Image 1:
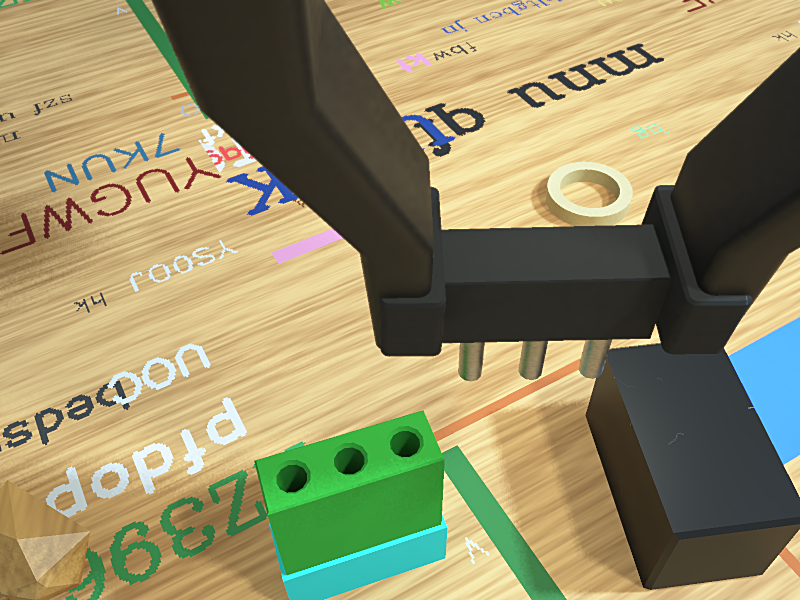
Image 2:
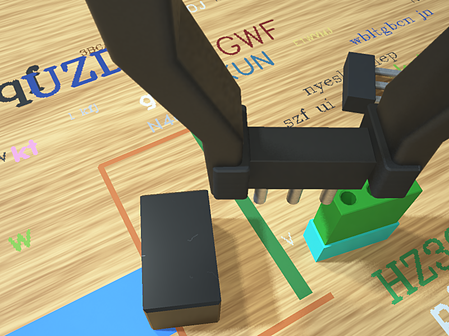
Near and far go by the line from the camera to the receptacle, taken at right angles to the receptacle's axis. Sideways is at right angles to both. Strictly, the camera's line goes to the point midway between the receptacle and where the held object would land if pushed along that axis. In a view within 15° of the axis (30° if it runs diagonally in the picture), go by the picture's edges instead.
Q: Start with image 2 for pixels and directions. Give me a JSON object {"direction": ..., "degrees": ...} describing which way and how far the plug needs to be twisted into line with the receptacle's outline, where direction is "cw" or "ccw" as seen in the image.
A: {"direction": "ccw", "degrees": 18}

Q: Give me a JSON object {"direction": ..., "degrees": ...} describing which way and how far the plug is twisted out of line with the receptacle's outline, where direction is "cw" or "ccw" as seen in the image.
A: {"direction": "cw", "degrees": 18}

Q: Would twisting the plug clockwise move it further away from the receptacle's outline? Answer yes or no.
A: Yes

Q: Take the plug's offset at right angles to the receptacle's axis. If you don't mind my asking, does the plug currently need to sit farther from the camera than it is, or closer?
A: farther

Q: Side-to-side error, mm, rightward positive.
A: -25.7 mm

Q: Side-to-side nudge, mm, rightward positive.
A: 25.7 mm
